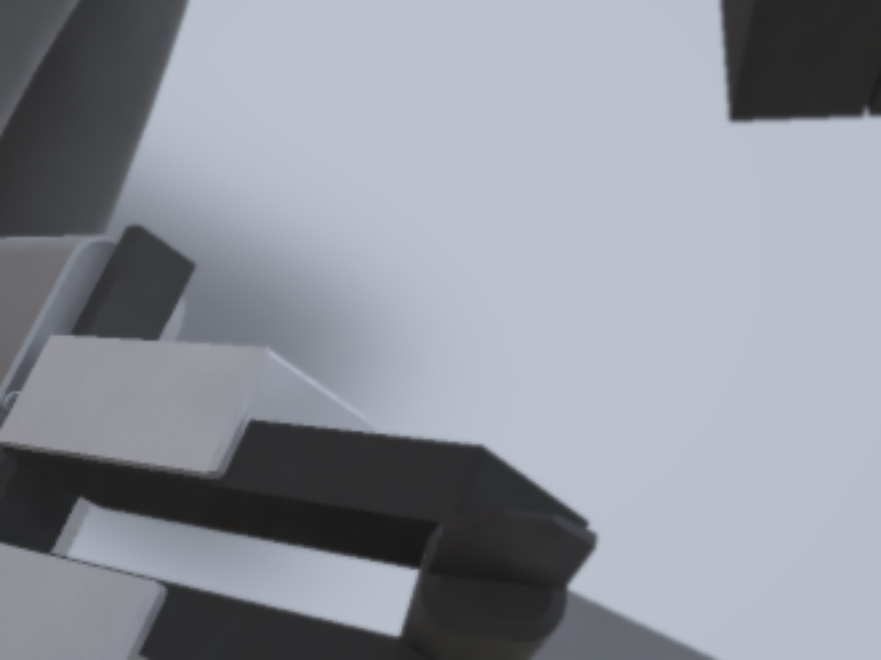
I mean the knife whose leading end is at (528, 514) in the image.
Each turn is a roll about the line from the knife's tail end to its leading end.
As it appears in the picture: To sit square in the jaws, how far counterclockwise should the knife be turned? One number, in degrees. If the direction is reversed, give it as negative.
-17

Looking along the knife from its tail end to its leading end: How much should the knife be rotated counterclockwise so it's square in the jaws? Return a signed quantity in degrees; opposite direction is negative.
17

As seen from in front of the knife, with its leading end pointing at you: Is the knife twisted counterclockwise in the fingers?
yes

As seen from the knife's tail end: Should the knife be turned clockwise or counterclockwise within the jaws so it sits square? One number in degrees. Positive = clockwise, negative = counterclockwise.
-17
